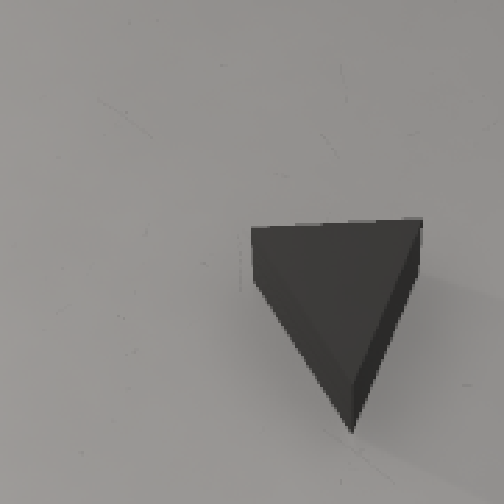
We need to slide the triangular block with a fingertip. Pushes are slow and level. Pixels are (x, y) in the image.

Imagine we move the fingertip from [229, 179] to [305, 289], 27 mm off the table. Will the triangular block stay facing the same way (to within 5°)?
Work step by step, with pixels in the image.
In the image, it goes mostly down.
The center of mass is at [341, 301]. Projected to the push's height, it's at [341, 282].
The push's line passes left of the center of mass.
Pushing down, left of the center of mass, turns it counterclockwise.
Answer: No.
